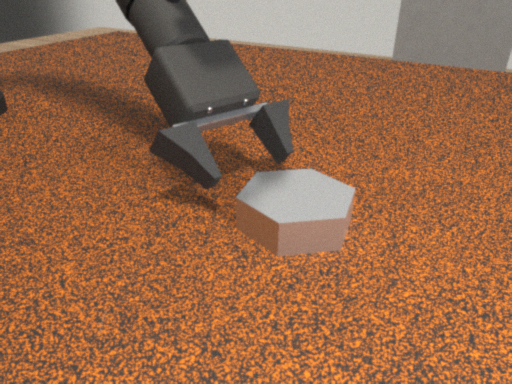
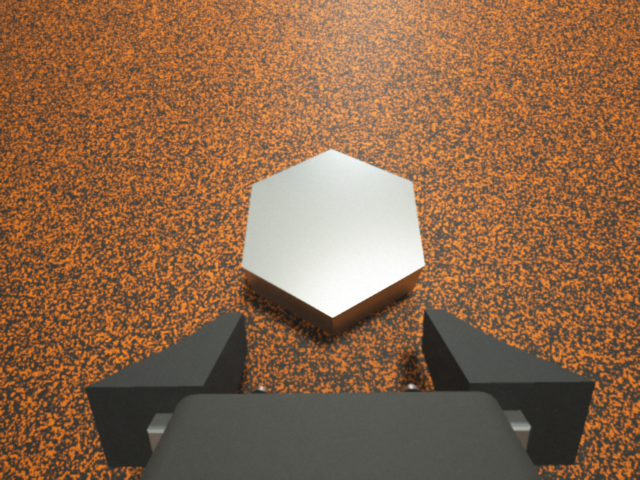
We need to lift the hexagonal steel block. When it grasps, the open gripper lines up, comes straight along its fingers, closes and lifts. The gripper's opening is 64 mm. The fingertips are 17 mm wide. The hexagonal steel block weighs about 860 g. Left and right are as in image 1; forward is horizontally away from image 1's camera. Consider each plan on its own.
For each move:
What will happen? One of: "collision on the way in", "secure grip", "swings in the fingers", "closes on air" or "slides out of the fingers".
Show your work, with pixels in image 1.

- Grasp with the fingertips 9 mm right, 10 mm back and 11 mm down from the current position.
Open fingertips: [229, 202] and [293, 177]
Their height above the table: 13 mm
Way in: clear.
The fingers overlap it by 13 mm from their tips.
They meet a corner or a slope.
That's too steep for friction to hold.
Answer: slides out of the fingers

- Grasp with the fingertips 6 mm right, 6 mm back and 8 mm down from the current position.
Open fingertips: [225, 197] and [290, 172]
Their height above the table: 16 mm
Way in: clear.
The fingers overlap it by 8 mm from their tips.
They meet a corner or a slope.
That's too steep for friction to hold.
Answer: slides out of the fingers
